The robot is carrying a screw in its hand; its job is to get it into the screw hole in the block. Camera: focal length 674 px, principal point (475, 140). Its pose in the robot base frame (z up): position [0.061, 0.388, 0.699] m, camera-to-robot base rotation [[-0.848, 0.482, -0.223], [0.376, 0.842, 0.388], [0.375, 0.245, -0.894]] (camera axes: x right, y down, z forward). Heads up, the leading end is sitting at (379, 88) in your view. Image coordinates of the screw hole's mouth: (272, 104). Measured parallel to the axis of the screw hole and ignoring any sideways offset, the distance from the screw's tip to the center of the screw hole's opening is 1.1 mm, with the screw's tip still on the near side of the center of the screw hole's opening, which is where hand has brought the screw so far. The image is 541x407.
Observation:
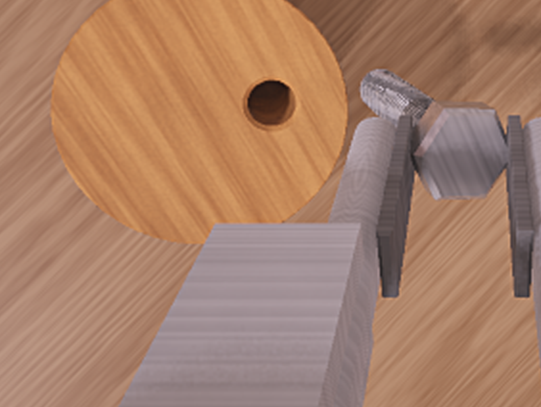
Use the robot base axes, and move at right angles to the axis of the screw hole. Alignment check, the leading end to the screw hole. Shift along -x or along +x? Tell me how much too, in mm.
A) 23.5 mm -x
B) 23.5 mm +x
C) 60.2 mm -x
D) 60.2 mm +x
B
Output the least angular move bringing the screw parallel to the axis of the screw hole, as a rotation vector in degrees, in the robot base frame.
[1, 0, 0]
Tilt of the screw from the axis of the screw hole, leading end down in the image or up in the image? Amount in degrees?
Up, 1 degree
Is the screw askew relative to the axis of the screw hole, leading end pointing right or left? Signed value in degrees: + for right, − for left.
0
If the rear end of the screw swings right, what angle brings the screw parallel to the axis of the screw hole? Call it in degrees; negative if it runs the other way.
0
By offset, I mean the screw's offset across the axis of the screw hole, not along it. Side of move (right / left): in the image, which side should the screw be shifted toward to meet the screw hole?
Left
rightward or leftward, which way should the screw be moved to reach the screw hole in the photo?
leftward
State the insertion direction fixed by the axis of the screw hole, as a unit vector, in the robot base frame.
[0.00, 0.00, -1.00]
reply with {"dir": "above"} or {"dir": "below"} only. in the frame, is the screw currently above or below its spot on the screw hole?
{"dir": "above"}
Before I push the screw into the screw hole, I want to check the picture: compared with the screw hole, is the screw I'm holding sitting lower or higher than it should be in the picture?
higher
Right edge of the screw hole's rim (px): (296, 102)
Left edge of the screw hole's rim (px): (247, 106)
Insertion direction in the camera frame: [-0.37, -0.24, 0.89]
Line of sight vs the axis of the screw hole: 13 degrees
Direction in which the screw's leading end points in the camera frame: [-0.38, -0.26, 0.89]
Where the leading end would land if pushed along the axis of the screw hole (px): (378, 87)
